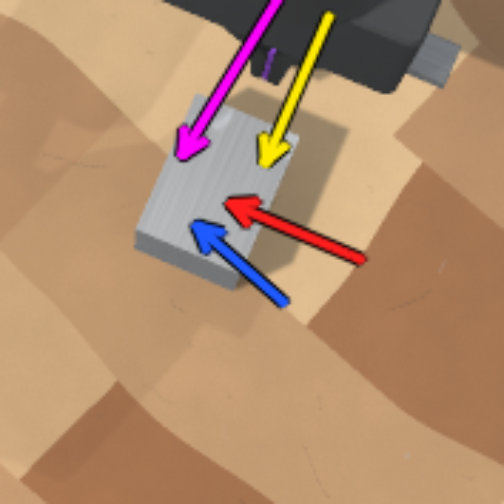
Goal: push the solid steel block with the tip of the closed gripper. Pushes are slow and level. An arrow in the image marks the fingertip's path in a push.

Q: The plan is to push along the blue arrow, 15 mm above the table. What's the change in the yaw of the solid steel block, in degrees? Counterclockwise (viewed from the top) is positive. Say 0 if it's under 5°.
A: -35
